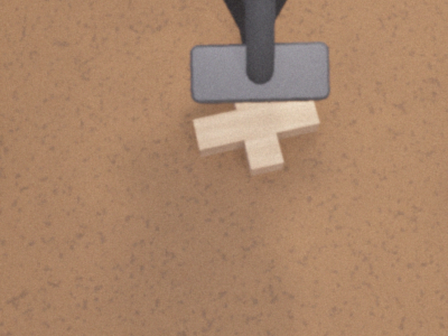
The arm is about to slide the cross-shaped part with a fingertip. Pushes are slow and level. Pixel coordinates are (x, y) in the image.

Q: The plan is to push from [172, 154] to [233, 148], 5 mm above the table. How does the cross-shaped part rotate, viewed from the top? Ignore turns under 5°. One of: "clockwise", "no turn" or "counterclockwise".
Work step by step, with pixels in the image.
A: In the image, it goes mostly right.
The center of mass is at [256, 125].
The push's line passes below the center of mass.
Pushing right, below the center of mass, turns it counterclockwise.
Answer: counterclockwise
